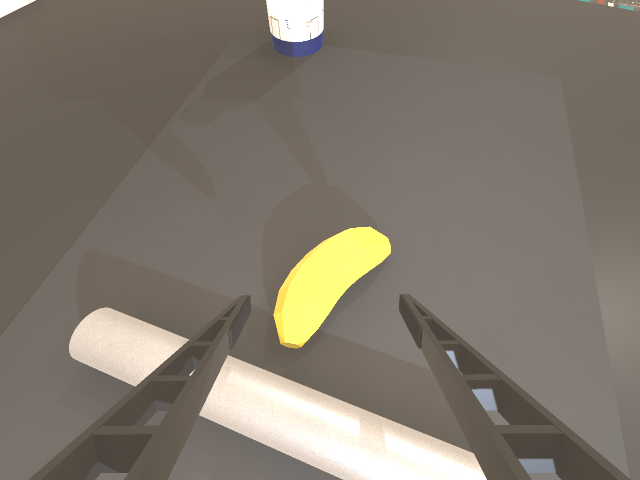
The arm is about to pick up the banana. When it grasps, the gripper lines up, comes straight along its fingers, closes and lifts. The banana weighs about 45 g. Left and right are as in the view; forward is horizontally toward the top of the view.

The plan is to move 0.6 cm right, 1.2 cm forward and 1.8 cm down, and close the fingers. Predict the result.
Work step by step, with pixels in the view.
Open fingertips: [271, 294] and [400, 293]
Their height above the table: 3.2 cm
Way in: clear.
Between the pads: nothing. They close 0.3 cm short of it.
Answer: The fingers miss it, and close on air.
